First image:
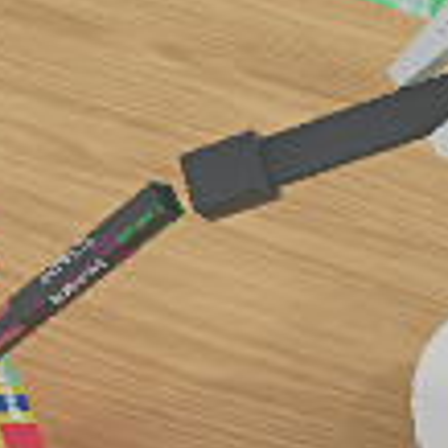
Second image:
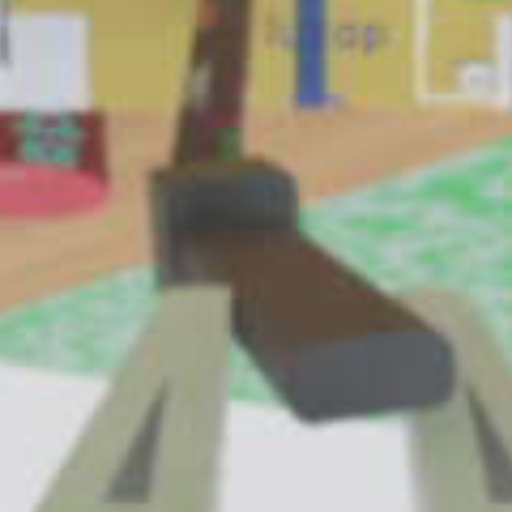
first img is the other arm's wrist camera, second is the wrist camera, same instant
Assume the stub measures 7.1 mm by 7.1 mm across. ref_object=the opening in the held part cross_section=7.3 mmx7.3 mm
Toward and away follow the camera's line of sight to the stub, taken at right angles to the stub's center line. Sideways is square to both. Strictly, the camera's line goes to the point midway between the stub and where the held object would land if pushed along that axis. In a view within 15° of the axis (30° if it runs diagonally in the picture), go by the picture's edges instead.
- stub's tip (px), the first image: (168, 197)
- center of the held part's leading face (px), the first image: (194, 189)
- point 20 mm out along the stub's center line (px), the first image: (242, 137)
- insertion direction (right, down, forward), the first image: [-0.67, 0.54, 0.51]
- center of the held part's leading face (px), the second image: (211, 223)
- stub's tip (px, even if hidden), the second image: (200, 215)
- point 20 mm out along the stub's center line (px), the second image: (186, 318)
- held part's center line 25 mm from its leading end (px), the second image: (254, 264)
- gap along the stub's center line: 5 mm
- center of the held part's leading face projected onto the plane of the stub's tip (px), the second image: (213, 199)
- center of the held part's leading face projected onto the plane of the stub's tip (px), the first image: (175, 204)
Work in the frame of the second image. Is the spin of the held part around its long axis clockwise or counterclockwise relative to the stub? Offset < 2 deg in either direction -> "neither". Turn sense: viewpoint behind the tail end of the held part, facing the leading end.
counterclockwise
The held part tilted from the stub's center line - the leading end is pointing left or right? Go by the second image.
left
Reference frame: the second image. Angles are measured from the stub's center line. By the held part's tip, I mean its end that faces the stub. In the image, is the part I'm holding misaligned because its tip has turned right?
No
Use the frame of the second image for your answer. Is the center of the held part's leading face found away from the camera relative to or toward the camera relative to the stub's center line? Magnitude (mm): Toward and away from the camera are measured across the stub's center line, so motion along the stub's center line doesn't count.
toward, 2 mm
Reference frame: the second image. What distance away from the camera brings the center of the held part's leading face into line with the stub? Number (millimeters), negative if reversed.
+2
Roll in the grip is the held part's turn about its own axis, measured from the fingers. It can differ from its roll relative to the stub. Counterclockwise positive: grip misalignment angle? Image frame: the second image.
+5°
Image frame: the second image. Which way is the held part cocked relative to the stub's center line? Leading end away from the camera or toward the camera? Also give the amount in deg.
away, 20 deg
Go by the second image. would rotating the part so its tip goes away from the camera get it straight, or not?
no
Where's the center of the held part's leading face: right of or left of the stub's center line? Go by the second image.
right
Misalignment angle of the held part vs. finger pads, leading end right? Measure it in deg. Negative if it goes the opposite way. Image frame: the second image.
-11
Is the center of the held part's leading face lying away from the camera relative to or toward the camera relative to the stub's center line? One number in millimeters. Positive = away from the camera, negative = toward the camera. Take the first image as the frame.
+1
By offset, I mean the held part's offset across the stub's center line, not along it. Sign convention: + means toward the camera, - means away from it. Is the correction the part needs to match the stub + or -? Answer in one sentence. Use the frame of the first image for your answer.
The correction is +.
